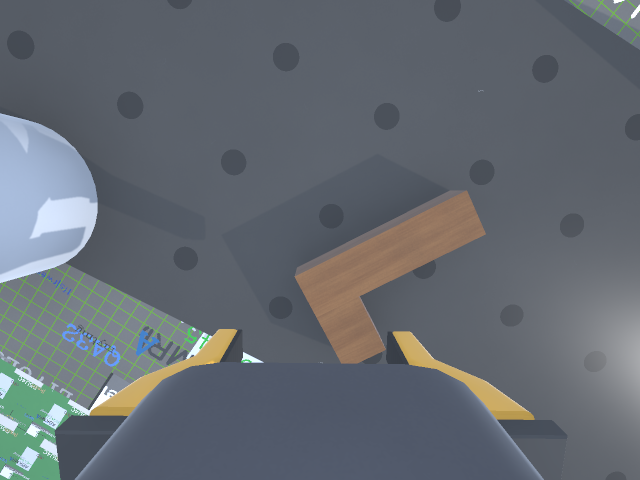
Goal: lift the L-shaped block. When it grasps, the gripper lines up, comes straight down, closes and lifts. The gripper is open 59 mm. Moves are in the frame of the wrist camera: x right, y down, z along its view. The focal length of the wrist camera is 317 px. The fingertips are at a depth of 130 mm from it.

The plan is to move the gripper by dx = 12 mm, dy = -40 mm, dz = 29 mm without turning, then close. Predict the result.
A finger hits the L-shaped block on the way in.

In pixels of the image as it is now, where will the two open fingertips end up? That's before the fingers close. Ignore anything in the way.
(281, 245) and (398, 247)
